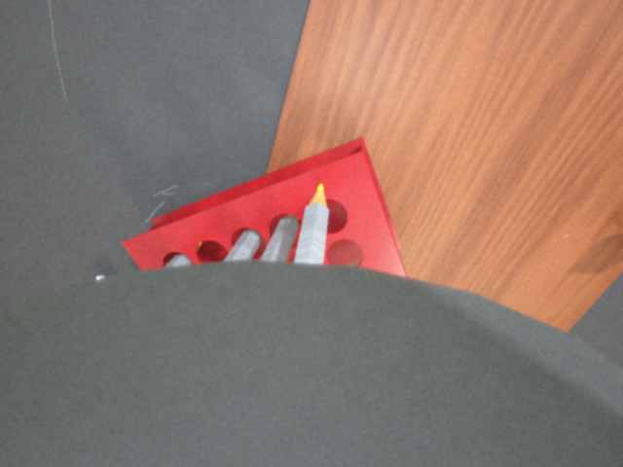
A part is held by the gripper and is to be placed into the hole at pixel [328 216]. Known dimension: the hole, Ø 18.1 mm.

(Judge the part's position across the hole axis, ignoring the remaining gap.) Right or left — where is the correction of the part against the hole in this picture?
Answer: Right
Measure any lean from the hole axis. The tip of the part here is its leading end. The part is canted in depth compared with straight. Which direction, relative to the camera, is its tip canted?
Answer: Toward the camera
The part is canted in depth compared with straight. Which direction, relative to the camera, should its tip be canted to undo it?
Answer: Away from the camera
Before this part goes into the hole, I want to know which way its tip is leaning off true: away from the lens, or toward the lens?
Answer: Toward the lens
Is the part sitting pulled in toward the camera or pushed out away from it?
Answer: Pulled in toward the camera, 14 mm.
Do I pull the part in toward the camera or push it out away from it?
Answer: Push it out away from the camera, 14 mm.
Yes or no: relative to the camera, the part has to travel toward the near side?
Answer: No
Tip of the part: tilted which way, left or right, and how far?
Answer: 4° to the left
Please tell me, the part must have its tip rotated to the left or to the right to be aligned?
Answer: To the right.
